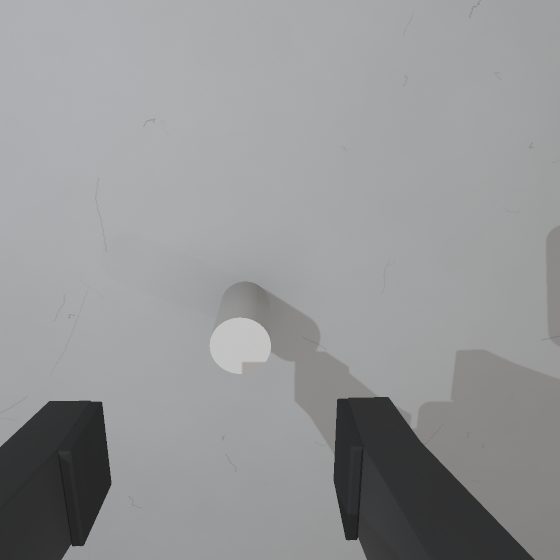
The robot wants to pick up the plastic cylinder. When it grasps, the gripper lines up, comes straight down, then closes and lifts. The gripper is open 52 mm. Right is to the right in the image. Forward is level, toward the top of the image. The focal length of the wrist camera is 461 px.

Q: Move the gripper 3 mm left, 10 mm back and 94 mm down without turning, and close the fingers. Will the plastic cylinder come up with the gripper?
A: Yes.

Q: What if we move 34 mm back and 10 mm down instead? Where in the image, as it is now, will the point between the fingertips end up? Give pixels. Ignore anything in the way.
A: [230, 527]

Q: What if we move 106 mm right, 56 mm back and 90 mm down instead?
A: [476, 421]

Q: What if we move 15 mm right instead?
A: [285, 440]

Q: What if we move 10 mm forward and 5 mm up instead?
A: [218, 414]

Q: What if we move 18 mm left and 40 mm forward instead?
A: [129, 274]

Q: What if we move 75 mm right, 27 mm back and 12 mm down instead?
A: [502, 492]
